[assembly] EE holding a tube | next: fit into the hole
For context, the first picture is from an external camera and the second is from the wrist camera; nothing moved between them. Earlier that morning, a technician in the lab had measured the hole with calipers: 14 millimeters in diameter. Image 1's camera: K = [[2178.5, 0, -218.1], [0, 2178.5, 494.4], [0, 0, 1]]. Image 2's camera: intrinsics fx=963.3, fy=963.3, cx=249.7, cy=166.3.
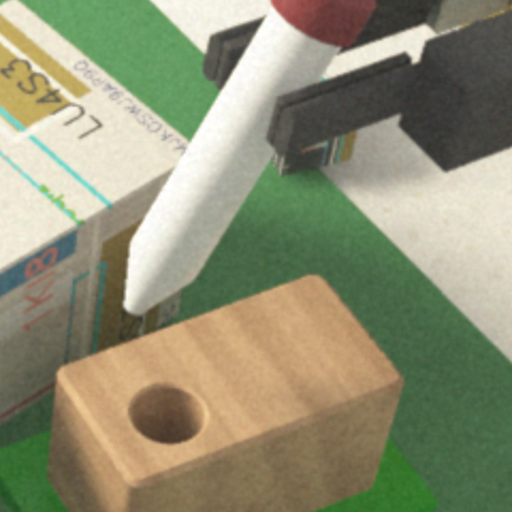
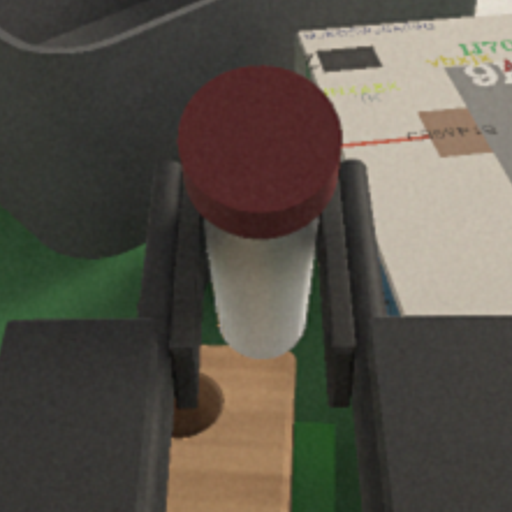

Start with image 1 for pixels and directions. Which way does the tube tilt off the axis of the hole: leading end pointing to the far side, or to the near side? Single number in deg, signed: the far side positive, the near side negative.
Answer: -18

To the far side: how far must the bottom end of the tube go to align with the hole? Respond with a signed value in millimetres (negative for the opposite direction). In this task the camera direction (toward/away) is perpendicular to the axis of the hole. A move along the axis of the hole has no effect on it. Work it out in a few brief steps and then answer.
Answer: Image 1: leading end at (132, 309), hole at (168, 413)
Image 2: leading end at (262, 337), hole at (180, 403)
Let g be the gap along the axis, d the offset away from image 1's camera, and s the offset to the right in image 1
s ≈ -9.4 mm
In image 1 it looks 18.2 mm out along the axis: 0.63 g + 0.78 d + 0.01 s = 18.2
In image 2 it looks 8.9 mm out along the axis: 0.63 g - 0.57 d - 0.53 s = 8.9
Solving: g = 15.9 mm, d = 10.6 mm
Answer: -10.6

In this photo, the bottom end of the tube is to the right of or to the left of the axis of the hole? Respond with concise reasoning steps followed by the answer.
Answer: Leading end at (132, 309), hole at (168, 413)
Gap along the axis ≈ 15.9 mm
Pushed straight in, it lands at (125, 363)
Its miss has a component of 50.0 px left
Scale that way ≈ 5.3 px/mm
Offset = 50.0 / 5.3 = 9.4 mm
Answer: Left

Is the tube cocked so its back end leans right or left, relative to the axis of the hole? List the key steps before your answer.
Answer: Leading end at (132, 309)
50 mm back along its center line: (267, 90)
If it were straight, that would be at (159, 113)
The difference has a component of 104.2 px right
At about 5.94 px/mm, that's 104.2 / 5.94 = 17.5 mm
Its back end leans asin(17.5 / 50) = 20° that way, so its leading end points left
Answer: Right
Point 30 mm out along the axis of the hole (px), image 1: (185, 308)
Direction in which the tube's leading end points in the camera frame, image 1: [-0.37, 0.71, 0.60]
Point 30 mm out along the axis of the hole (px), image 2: (169, 277)
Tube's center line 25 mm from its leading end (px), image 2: (261, 289)
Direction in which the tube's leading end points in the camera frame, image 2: [0.01, 0.43, 0.90]
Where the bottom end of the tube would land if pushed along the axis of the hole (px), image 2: (262, 400)
